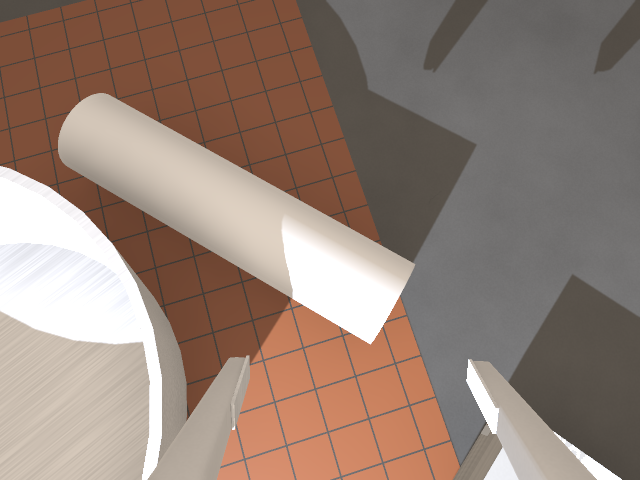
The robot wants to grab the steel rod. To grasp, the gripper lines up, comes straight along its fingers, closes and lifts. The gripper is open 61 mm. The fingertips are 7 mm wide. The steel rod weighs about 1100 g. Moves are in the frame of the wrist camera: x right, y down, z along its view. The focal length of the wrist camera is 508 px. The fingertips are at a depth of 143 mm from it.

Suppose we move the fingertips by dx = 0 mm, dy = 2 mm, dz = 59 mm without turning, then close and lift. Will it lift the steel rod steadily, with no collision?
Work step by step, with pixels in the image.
Open fingertips: [270, 334] and [424, 336]
Their height above the table: 9 mm
Way in: clear.
The fingers overlap it by 12 mm from their tips.
They meet a corner or a slope.
That's too steep for friction to hold.
Answer: No

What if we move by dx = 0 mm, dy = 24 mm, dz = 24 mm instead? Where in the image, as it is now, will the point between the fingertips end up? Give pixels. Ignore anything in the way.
[352, 423]

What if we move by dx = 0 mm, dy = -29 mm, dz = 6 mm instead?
[356, 262]

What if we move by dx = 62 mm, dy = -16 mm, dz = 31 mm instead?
[531, 299]

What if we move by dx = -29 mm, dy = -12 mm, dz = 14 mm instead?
[260, 318]
